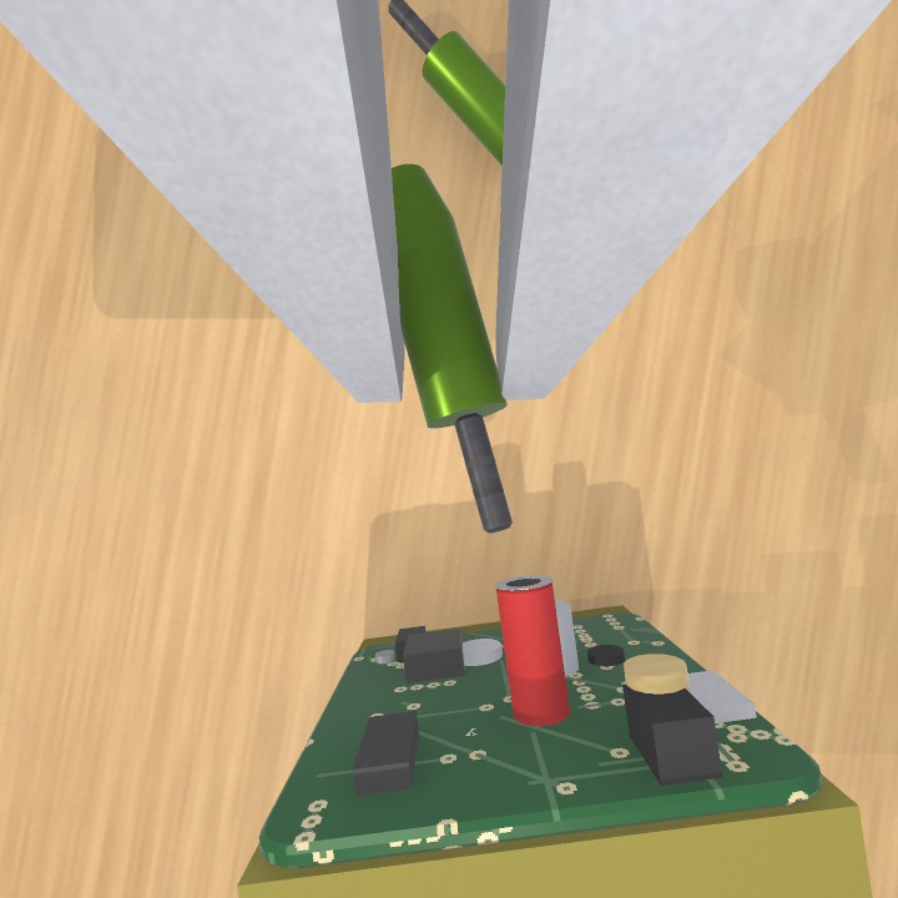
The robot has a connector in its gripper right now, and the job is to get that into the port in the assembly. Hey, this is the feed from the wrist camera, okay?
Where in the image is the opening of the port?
(523, 582)
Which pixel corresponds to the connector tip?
(499, 530)
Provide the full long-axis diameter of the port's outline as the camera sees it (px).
35
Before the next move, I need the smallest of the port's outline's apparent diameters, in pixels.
8
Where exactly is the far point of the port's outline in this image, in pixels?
(522, 578)
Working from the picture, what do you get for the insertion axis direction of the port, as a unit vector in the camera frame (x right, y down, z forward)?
[0.13, 0.99, -0.02]
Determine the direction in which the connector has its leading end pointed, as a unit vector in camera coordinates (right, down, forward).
[0.26, 0.96, -0.11]
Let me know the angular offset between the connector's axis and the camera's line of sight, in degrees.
87
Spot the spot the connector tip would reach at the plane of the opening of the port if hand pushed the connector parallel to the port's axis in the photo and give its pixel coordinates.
(506, 584)
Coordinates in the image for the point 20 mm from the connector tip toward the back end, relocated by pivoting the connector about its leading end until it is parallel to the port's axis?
(476, 361)
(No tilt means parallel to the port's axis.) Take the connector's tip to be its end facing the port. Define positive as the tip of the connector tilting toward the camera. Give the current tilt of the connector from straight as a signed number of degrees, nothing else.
4
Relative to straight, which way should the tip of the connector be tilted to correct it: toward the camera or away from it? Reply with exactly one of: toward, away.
away
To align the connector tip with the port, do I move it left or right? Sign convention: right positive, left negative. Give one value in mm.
+2.0
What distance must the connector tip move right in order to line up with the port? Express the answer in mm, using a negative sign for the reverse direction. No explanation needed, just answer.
+2.0
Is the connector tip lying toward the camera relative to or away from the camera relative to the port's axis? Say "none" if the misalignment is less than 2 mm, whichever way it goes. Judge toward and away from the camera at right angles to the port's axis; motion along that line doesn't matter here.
none
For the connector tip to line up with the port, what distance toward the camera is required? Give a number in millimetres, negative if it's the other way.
0.0
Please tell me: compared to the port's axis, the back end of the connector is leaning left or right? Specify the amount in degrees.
8° left
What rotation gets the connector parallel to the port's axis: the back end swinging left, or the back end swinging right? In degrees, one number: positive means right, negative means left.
+8
